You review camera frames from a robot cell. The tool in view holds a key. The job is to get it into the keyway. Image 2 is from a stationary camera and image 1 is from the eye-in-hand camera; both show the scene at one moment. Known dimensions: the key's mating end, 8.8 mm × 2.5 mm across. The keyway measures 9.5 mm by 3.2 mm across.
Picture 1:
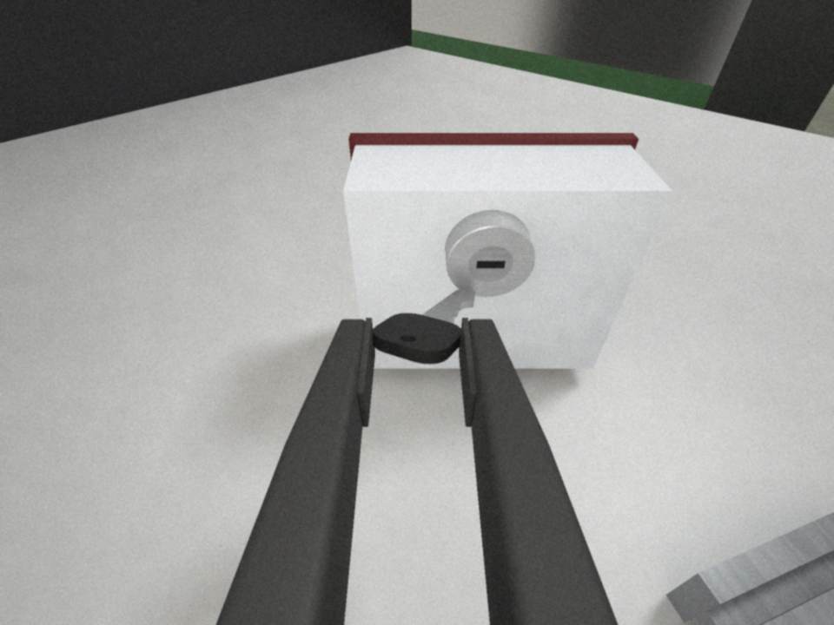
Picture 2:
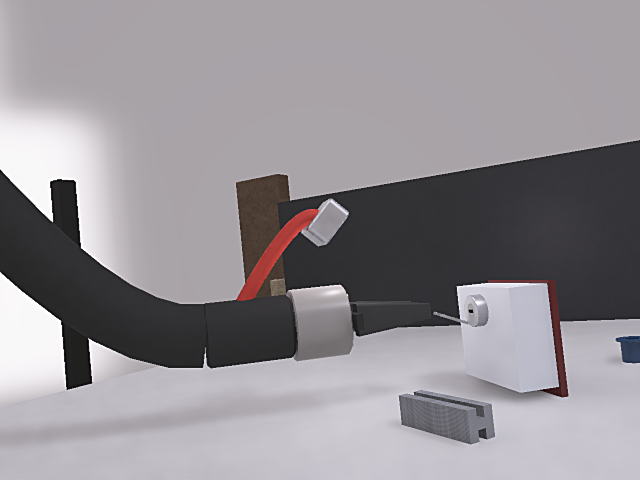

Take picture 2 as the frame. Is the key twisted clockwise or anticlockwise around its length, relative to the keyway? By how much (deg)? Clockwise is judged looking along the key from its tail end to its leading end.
0°

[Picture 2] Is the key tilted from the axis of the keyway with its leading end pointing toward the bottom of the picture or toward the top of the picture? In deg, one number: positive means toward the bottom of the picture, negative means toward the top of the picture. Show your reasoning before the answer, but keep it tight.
Leading end at [468, 323]
30 mm back along its center line: [437, 313]
If it were straight, that would be at [438, 327]
The difference has a component of 13.4 px toward the top of the picture
At about 1.08 px/mm, that's 13.4 / 1.08 = 12.4 mm
Its tail end leans asin(12.4 / 30) = 24° that way, so its leading end points toward the bottom of the picture
Final answer: 24

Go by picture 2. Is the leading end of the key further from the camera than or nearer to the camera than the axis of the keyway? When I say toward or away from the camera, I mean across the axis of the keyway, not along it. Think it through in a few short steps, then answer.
Picture 2: leading end at [468, 323], keyway at [471, 311]
Picture 1: leading end at [471, 293], keyway at [490, 264]
Let g be the gap along the axis, d the offset away from picture 2's camera, and s the offset downward in picture 2
s ≈ 10.9 mm
In picture 2 it looks 3.9 mm out along the axis: 0.91 g + 0.42 d = 3.9
In picture 1 it looks -8.5 mm across the axis (right is positive): -0.99 d - 0.16 s = -8.5
Solving: g = 1.1 mm, d = 6.8 mm
Final answer: Further

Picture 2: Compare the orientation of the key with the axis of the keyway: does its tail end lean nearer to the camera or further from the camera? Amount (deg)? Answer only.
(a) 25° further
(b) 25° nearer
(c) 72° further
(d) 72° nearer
a
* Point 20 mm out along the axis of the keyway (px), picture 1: [499, 304]
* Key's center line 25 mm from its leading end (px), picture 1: [444, 314]
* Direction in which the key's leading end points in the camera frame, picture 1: [0.43, -0.30, 0.85]
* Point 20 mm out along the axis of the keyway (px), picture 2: [451, 313]
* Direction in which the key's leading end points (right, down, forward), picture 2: [0.93, 0.26, -0.27]
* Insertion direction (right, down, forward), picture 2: [0.97, -0.09, 0.21]
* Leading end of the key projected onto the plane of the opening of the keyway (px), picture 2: [469, 323]
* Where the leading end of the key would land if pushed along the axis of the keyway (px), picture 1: [471, 291]

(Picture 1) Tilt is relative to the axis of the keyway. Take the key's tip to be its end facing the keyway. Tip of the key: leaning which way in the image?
Right

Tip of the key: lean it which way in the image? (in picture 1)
Left

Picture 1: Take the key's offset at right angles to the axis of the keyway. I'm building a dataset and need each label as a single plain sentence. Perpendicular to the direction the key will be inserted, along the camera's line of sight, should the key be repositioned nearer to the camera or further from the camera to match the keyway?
It should be repositioned nearer to the camera.

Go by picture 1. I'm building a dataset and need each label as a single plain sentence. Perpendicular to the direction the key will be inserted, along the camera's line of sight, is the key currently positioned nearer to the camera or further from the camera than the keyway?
It is positioned further from the camera.

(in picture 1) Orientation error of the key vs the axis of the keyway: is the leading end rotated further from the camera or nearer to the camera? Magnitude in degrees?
29° further

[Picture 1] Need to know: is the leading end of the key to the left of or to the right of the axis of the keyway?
Left

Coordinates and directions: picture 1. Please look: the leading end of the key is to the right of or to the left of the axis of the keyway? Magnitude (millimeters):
8.1 mm left
